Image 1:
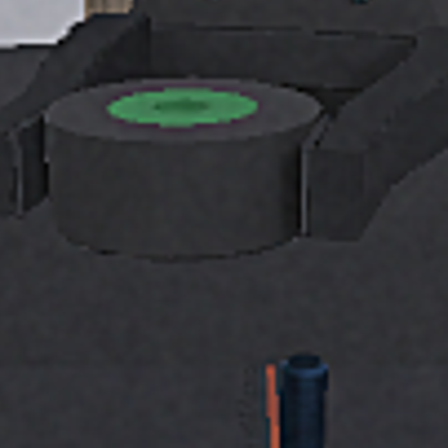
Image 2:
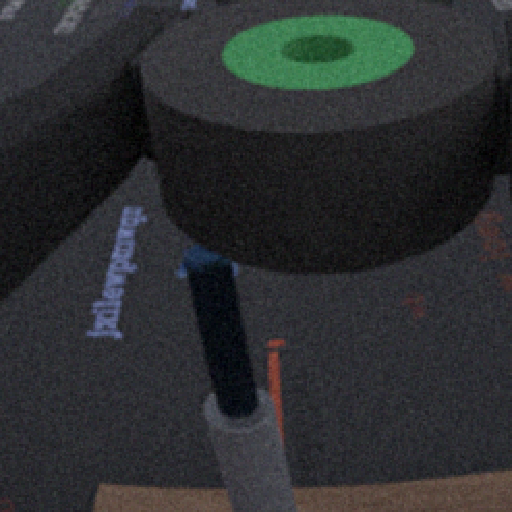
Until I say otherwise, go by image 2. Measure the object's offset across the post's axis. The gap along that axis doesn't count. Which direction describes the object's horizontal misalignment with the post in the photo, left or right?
Right

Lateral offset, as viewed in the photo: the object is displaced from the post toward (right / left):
Right

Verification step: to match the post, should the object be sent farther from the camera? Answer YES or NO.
YES

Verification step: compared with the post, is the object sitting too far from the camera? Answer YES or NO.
NO
